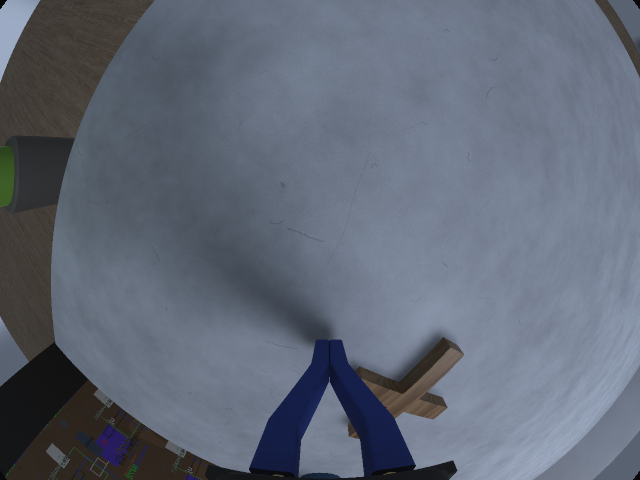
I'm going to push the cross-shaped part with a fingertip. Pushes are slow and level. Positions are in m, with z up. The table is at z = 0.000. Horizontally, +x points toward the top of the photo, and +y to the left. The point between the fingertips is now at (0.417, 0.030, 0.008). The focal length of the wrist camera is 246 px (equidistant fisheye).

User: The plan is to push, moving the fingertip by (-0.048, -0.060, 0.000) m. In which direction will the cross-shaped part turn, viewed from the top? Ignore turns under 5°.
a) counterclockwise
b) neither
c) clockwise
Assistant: b

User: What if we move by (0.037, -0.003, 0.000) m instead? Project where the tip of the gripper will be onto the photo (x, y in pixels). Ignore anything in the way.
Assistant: (335, 298)

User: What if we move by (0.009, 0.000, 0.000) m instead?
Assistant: (329, 339)
